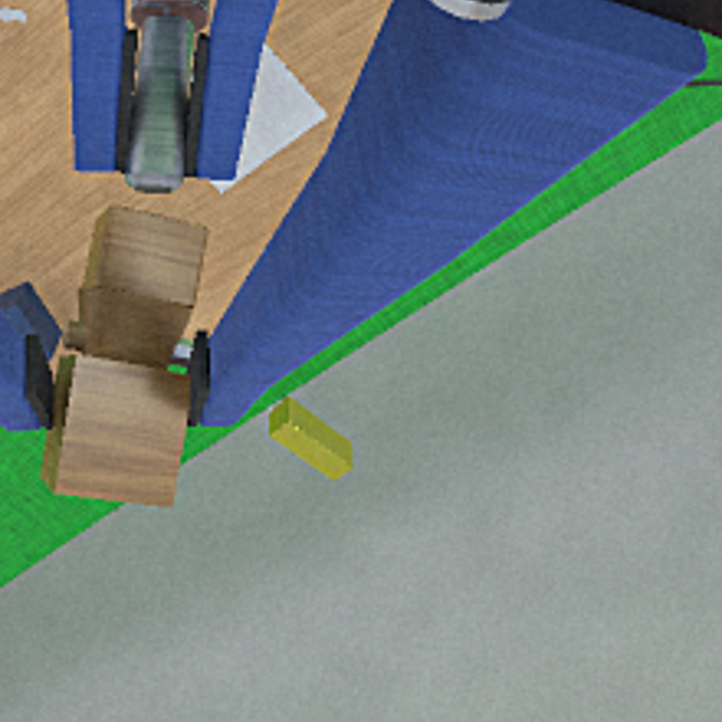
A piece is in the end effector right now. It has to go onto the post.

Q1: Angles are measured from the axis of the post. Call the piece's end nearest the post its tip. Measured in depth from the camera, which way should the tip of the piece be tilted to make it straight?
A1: Away from the camera
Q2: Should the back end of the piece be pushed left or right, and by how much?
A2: Right, 7°
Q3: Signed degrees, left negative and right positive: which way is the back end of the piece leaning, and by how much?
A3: -7°
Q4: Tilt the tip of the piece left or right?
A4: Left
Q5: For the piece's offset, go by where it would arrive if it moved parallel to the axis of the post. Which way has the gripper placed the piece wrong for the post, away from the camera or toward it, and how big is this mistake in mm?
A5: Away from the camera, 4.1 mm.
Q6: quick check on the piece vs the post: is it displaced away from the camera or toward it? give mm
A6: away from the camera, 4.1 mm
